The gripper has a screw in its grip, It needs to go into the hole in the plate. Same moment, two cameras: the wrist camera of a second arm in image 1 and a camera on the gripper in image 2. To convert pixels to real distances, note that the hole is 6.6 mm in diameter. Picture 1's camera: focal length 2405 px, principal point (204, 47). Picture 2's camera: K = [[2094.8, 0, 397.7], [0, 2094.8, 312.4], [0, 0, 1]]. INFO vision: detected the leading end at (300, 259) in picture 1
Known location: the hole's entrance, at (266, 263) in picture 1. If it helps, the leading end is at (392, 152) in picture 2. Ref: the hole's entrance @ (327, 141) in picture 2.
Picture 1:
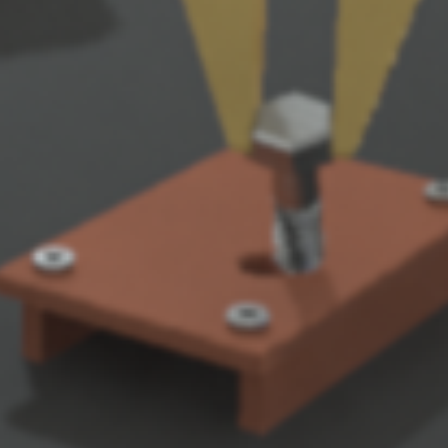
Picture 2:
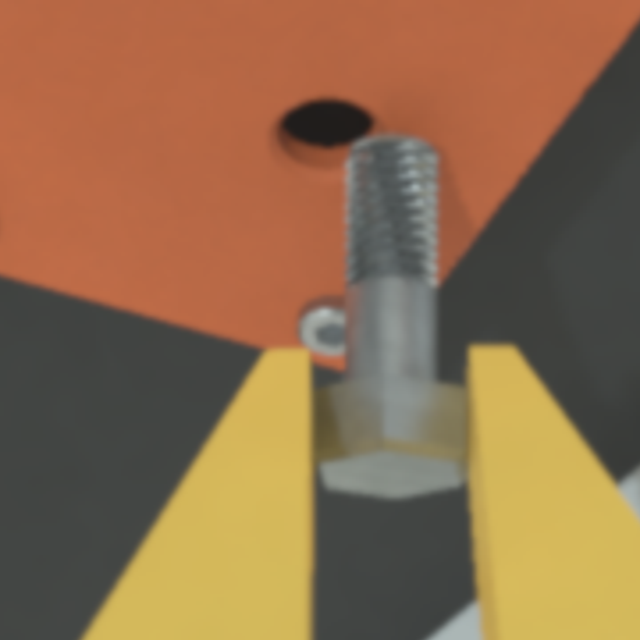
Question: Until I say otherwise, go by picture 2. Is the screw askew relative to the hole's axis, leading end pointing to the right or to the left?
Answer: right
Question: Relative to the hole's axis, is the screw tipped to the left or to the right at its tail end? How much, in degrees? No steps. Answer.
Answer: 2° left
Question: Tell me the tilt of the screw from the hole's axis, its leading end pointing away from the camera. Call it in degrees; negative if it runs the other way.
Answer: -18
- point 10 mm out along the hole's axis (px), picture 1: (267, 187)
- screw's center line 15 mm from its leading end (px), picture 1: (295, 163)
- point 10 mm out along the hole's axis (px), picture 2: (328, 256)
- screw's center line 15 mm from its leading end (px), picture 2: (390, 369)
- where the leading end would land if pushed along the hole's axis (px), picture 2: (391, 141)
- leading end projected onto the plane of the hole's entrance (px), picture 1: (299, 266)
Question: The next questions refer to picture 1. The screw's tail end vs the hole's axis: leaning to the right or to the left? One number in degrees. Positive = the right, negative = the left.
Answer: -3
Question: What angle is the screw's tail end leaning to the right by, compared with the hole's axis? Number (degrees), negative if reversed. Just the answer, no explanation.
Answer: -3
